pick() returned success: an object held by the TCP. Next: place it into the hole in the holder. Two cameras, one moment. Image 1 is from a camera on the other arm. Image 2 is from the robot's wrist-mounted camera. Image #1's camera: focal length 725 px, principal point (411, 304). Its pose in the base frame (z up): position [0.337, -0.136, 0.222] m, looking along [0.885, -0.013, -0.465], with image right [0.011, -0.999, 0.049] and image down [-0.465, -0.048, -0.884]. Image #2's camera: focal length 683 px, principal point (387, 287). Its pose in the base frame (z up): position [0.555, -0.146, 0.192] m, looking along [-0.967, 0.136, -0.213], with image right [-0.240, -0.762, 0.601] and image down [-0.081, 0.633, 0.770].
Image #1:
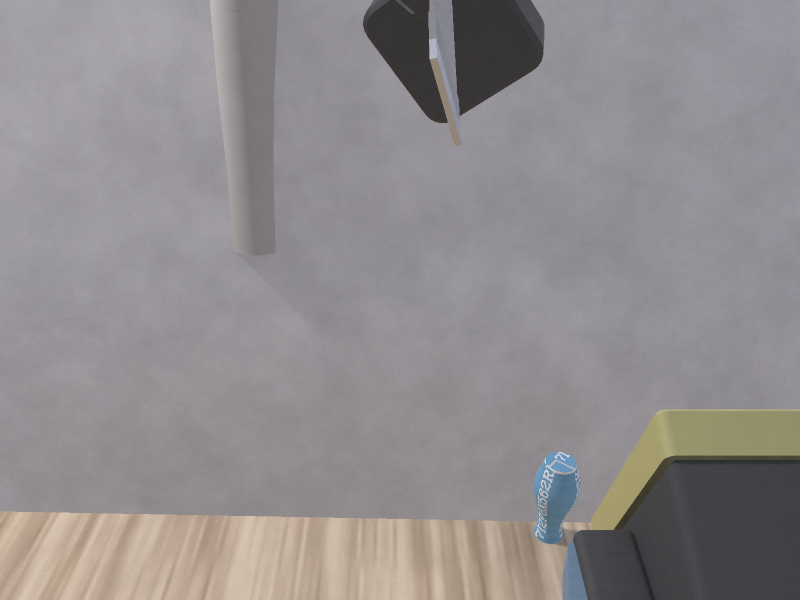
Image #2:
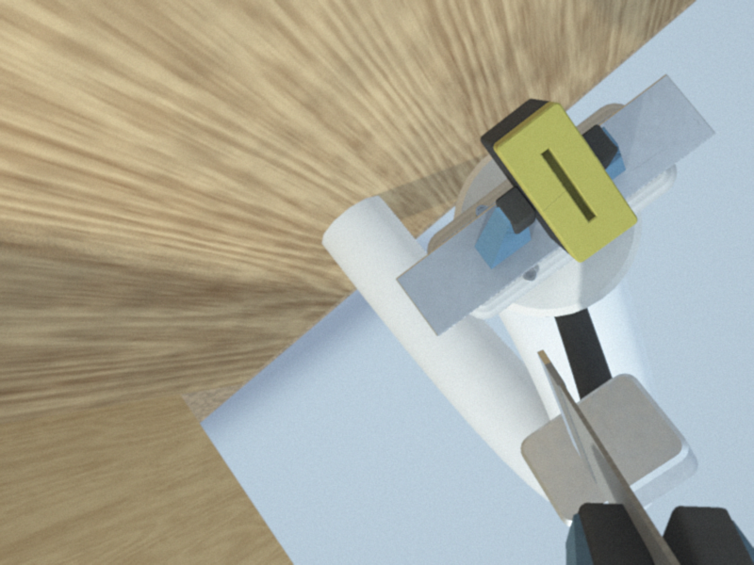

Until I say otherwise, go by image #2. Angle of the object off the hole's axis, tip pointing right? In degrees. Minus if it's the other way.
-2

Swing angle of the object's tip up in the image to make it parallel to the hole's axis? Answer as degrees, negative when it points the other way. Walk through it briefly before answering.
Tip at (558, 398)
30 mm back along its center line: (642, 536)
If it were straight, that would be at (633, 521)
The difference has a component of 15.8 px down in the image
At about 7.69 px/mm, that's 15.8 / 7.69 = 2.1 mm
Its back end leans asin(2.1 / 30) = 4° that way, so its tip points up in the image
=> -4

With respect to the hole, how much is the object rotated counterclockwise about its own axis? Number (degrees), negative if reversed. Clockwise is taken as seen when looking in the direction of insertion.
-14

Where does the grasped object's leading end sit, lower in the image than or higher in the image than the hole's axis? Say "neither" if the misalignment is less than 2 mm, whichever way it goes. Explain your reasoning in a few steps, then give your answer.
Tip at (558, 398), hole at (569, 185)
Gap along the axis ≈ 53.8 mm
Pushed straight in, it lands at (493, 290)
Its miss has a component of 104.6 px down in the image
Scale that way ≈ 4.39 px/mm
Offset = 104.6 / 4.39 = 23.8 mm
=> Lower
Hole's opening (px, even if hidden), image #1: (686, 472)
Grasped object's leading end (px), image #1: (446, 104)
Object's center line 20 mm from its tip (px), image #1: (442, 16)
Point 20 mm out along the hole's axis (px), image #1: (653, 329)
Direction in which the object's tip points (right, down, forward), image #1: [0.01, 0.86, -0.51]
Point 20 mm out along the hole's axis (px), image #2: (599, 202)
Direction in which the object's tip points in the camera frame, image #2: [-0.08, -0.36, 0.93]
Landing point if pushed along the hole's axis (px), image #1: (460, 438)
